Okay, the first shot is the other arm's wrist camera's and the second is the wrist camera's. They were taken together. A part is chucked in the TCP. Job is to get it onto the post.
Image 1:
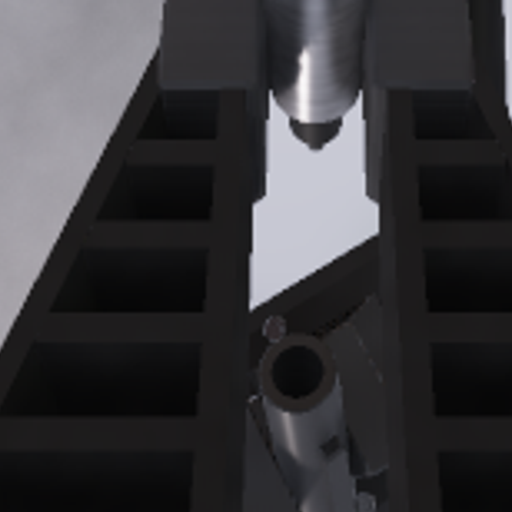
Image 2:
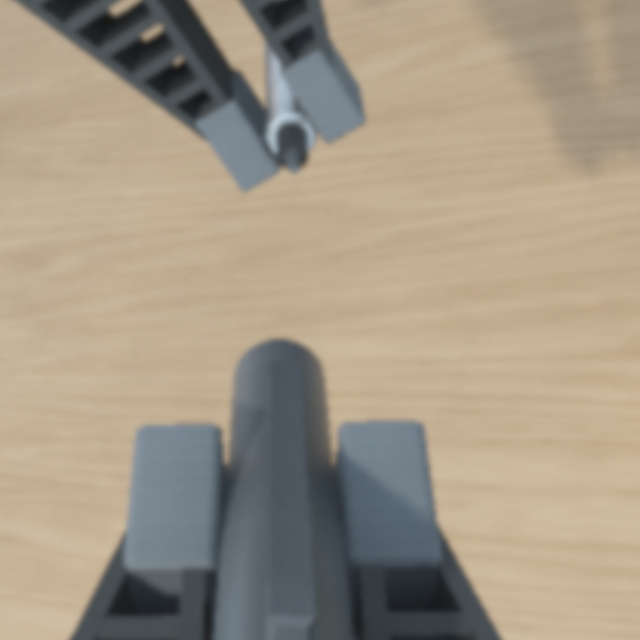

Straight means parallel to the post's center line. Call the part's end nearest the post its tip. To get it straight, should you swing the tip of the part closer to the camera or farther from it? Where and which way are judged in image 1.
closer

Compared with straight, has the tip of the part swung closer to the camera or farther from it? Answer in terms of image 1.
farther

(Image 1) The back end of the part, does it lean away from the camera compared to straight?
No

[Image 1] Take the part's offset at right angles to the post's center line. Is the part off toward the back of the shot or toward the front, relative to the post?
Toward the front

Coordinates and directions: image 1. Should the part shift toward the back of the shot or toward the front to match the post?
Toward the back

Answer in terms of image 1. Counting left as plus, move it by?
-2.6 mm

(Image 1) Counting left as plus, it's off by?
2.6 mm

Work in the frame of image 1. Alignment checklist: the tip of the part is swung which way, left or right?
left

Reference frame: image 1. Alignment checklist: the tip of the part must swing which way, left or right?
right

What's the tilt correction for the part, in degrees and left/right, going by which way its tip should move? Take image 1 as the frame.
5° right
